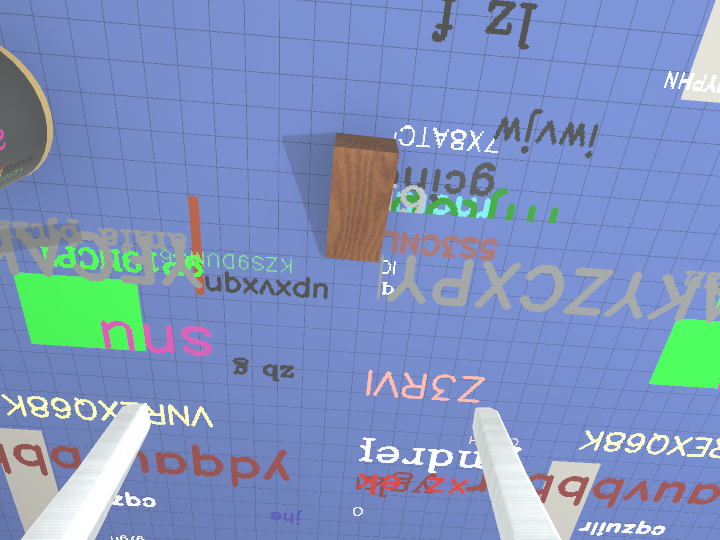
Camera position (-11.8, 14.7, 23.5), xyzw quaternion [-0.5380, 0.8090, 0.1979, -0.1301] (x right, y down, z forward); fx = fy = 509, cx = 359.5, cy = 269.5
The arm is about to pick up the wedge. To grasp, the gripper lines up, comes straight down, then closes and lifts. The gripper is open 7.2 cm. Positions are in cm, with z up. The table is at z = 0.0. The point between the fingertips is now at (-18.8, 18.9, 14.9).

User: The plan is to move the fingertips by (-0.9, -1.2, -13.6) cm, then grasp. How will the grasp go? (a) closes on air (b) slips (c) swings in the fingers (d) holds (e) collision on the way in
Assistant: d
